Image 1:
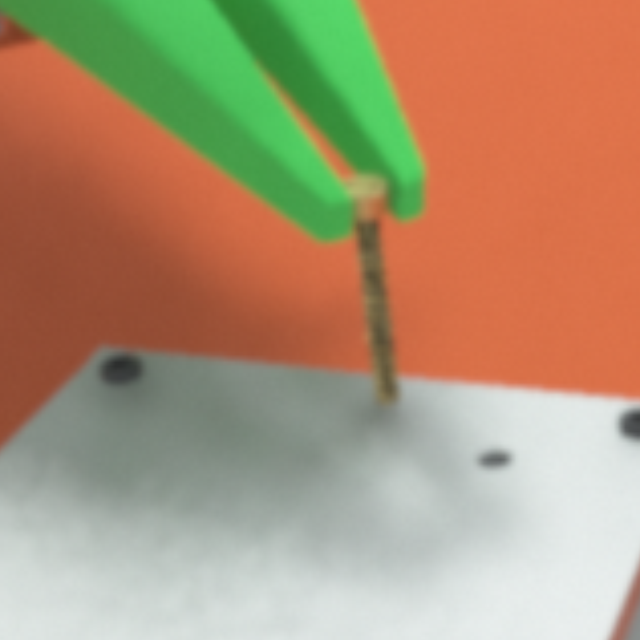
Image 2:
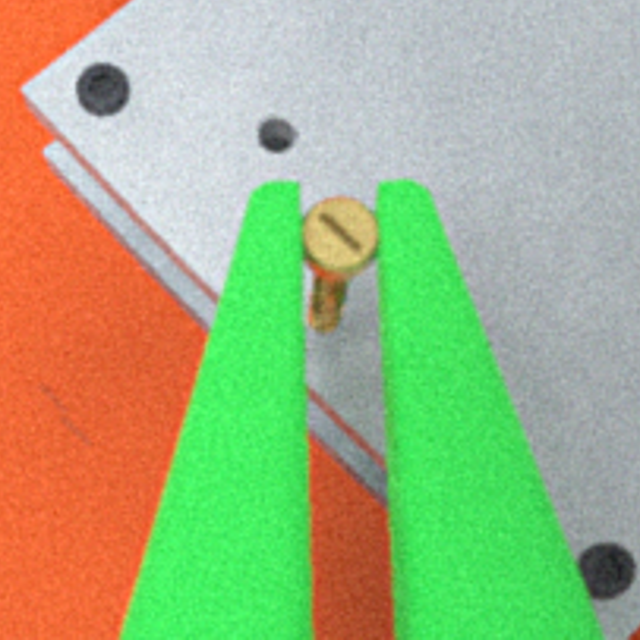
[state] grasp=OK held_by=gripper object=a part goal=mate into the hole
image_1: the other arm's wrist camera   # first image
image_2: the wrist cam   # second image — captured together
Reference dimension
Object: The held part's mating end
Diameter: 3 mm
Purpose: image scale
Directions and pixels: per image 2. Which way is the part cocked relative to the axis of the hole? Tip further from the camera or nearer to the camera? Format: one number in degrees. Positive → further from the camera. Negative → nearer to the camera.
1

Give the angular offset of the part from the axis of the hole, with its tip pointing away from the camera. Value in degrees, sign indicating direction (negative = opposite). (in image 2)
1

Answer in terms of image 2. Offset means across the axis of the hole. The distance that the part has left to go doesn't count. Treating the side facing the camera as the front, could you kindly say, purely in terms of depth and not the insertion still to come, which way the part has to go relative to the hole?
Toward the back

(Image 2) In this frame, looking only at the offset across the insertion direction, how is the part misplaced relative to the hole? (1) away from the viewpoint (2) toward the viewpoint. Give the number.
2

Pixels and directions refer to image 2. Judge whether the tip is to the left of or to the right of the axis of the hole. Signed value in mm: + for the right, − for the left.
5.6

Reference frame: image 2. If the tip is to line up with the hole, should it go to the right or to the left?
Left
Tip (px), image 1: [388, 398]
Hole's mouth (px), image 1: [495, 458]
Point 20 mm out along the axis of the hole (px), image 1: [481, 292]
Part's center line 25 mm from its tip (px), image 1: [363, 195]
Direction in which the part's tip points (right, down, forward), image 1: [0.04, 0.86, 0.51]
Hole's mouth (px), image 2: [276, 133]
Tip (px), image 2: [323, 318]
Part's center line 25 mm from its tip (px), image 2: [339, 237]
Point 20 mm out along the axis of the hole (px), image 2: [280, 41]
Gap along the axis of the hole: 0.2 mm
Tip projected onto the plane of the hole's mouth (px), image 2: [323, 318]
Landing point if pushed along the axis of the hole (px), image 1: [388, 400]
